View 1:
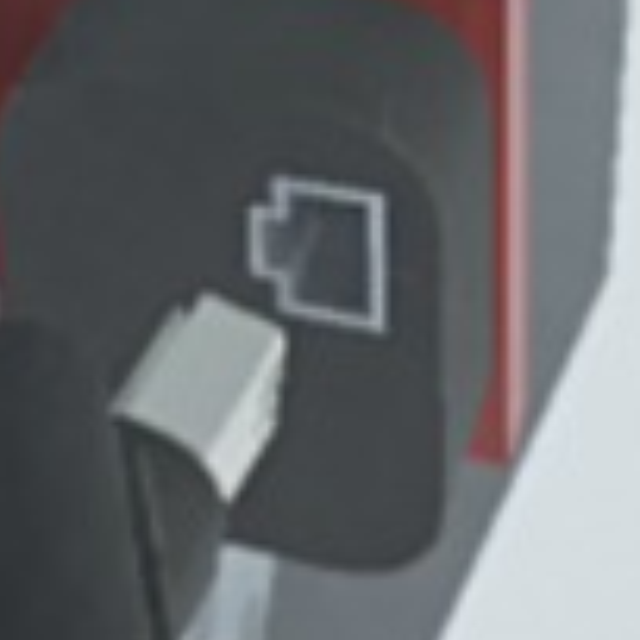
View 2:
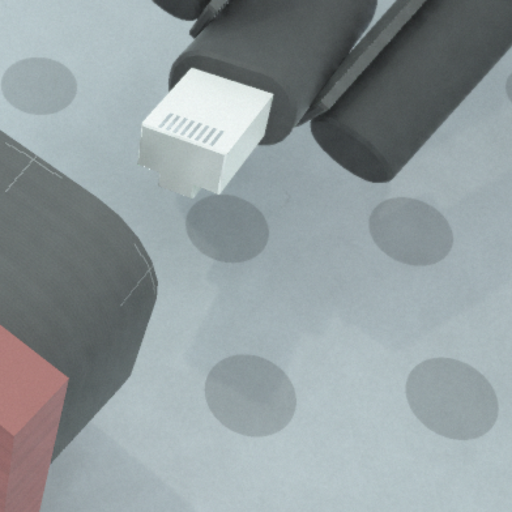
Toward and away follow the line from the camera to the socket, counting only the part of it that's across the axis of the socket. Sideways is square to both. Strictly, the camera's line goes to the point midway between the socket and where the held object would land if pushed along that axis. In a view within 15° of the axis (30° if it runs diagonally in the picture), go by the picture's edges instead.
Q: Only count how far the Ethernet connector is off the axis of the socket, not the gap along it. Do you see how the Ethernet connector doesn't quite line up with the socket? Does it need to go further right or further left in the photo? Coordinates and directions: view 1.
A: It needs to go further right.
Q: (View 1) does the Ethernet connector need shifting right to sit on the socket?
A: yes
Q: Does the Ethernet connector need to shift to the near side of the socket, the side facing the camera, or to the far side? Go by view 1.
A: far
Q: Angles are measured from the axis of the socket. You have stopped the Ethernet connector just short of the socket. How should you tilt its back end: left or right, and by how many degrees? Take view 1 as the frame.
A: Right, 7°
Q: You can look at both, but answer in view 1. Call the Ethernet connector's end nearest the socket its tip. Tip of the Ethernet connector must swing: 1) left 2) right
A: 1
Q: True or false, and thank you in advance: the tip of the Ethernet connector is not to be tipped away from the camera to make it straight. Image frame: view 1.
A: False
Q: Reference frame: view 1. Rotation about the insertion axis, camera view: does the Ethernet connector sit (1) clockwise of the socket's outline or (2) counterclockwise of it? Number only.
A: 1
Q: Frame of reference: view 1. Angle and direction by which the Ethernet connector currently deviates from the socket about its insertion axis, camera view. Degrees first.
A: 10° clockwise
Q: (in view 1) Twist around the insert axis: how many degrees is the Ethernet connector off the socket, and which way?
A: 10°, clockwise
